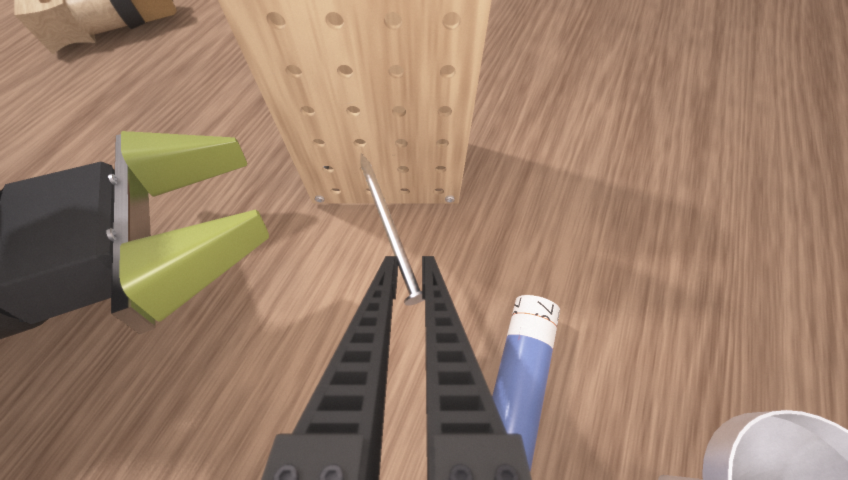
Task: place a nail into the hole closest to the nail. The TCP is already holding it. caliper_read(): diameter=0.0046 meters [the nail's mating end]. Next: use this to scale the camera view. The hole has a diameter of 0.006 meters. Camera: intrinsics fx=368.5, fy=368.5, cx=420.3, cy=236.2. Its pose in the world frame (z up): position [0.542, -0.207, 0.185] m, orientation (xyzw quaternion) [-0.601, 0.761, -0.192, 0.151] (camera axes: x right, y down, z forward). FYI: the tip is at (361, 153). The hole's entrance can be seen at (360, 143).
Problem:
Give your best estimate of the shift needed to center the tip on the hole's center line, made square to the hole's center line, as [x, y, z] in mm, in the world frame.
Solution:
[0.3, 1.3, -1.3]
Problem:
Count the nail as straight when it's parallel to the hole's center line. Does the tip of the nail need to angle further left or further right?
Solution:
Further right
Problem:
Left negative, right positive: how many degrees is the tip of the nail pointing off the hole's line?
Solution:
-20°
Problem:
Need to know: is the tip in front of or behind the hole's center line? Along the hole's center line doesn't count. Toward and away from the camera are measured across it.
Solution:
In front
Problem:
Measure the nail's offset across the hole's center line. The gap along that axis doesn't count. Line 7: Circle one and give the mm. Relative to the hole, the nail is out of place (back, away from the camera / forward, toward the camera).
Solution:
Forward, toward the camera, 1.5 mm
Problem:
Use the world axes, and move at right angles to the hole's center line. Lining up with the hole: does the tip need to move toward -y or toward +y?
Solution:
+y
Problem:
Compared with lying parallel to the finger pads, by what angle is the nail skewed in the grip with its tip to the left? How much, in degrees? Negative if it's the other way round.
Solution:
21
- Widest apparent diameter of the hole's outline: 13 px
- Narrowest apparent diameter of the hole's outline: 9 px
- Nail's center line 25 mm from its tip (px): (377, 196)
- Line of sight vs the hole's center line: 48°
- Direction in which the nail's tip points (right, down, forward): [-0.35, -0.83, 0.43]
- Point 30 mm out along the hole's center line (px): (354, 196)
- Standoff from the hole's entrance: 7.3 mm
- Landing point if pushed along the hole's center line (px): (362, 141)
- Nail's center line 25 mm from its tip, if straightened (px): (356, 199)
